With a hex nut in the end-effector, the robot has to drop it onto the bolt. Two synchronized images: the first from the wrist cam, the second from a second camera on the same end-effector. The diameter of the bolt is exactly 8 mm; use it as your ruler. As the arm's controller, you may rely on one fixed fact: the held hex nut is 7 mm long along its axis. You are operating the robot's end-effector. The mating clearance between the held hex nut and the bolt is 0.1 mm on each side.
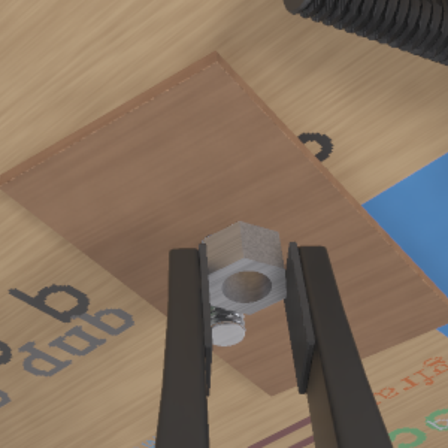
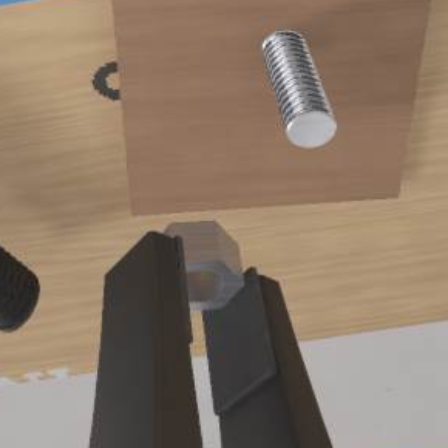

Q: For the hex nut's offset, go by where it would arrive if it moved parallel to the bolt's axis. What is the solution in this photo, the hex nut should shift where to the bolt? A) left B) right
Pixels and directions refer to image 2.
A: B
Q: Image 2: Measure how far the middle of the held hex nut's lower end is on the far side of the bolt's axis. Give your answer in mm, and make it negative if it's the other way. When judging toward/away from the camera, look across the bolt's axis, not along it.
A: 19.2
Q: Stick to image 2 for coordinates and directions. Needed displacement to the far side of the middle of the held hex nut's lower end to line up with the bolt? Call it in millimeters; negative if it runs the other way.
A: -19.2
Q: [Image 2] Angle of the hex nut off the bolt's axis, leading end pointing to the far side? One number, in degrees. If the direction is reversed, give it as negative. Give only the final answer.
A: -1.1
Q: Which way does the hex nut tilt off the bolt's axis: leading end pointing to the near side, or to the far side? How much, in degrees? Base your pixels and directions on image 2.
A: 1.1 deg to the near side
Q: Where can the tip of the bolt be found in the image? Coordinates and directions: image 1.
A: (225, 335)
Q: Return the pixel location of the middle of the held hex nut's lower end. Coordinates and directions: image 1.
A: (242, 248)
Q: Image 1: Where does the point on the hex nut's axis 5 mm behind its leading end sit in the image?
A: (245, 276)
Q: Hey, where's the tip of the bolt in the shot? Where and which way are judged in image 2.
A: (311, 130)
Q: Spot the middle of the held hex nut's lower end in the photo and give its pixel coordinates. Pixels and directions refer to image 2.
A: (193, 245)
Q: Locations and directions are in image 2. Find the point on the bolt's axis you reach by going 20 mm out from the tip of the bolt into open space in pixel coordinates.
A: (353, 255)
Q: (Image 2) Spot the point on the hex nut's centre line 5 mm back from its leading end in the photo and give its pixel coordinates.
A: (196, 275)
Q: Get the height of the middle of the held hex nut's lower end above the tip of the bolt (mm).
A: 1.9
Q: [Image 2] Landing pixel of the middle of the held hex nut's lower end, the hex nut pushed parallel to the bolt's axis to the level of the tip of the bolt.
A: (192, 234)
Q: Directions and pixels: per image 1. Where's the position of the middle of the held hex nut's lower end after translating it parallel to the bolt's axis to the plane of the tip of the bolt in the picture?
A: (241, 238)
